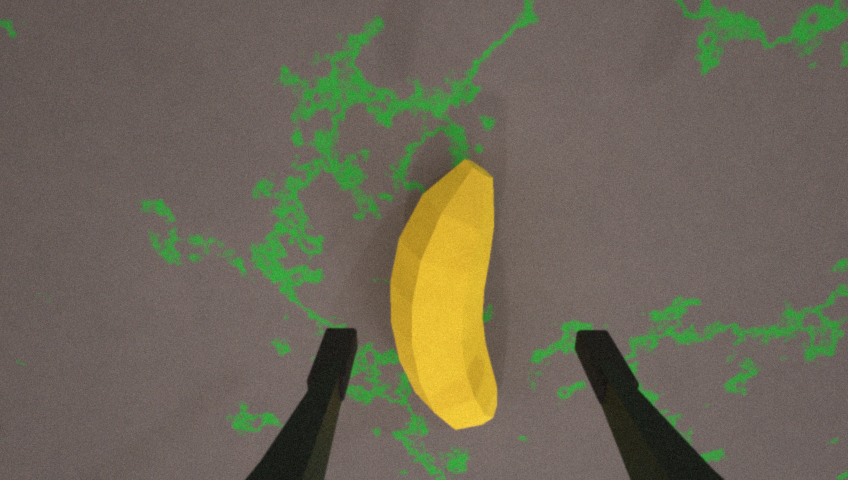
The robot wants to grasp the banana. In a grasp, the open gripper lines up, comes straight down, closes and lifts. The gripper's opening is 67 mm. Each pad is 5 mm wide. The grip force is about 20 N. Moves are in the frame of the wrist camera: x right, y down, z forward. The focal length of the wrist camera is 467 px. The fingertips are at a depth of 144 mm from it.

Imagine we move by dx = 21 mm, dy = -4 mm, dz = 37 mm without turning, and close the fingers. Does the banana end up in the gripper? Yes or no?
No

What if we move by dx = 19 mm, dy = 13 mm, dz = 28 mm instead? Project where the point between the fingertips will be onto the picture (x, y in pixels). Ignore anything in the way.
(509, 359)
